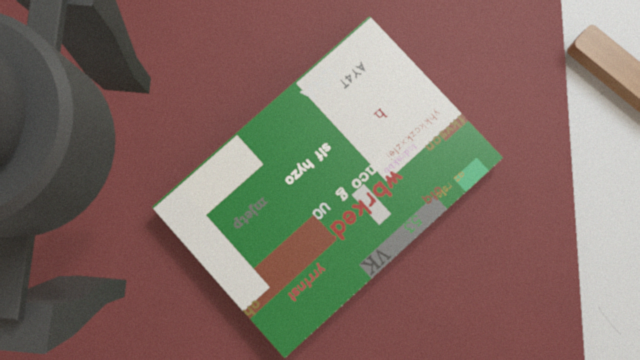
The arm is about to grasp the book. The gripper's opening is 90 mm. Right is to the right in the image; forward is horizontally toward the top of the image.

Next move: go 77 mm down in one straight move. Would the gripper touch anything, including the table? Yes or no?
No
